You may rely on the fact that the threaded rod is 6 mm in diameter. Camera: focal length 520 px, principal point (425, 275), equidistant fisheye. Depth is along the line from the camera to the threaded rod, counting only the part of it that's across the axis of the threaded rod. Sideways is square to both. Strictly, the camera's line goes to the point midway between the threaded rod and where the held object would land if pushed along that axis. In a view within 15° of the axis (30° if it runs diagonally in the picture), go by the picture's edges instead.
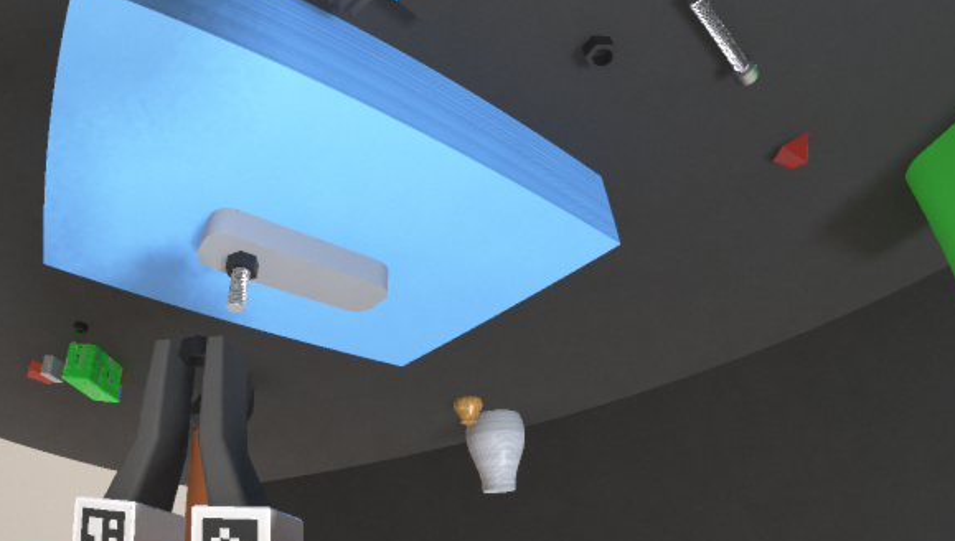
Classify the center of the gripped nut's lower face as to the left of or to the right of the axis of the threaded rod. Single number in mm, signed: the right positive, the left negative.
-7.6
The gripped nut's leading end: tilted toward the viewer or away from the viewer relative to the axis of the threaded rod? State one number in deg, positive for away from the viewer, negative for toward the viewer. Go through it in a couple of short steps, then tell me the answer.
Leading end at (202, 342)
10 mm back along its center line: (198, 379)
If it were straight, that would be at (196, 380)
The difference has a component of 0.5 px toward the viewer
At about 1.24 px/mm, that's 0.5 / 1.24 = 0.4 mm
Its tail end leans asin(0.4 / 10) = 2° that way, so its leading end points away from the viewer
So: 2
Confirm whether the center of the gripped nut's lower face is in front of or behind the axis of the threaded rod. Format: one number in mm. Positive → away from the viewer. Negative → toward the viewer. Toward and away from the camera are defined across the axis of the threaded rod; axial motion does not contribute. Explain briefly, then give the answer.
Leading end at (202, 342), threaded rod at (235, 308)
Gap along the axis ≈ 21.7 mm
Pushed straight on, it lands at (216, 269)
Its miss has a component of 34.4 px toward the viewer
Scale that way ≈ 1.61 px/mm
Offset = 34.4 / 1.61 = 21.4 mm
So: -21.4
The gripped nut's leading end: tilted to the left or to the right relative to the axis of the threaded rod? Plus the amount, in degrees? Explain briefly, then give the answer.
Leading end at (202, 342)
10 mm back along its center line: (198, 379)
If it were straight, that would be at (196, 380)
The difference has a component of 1.5 px to the right
At about 3.99 px/mm, that's 1.5 / 3.99 = 0.4 mm
Its tail end leans asin(0.4 / 10) = 2° that way, so its leading end points to the left
So: 2° left
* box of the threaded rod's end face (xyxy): [226, 304, 244, 312]
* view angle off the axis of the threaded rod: 64°
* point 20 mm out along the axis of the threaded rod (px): (226, 369)
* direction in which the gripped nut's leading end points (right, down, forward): [-0.08, -0.84, 0.53]
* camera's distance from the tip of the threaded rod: 16.4 cm
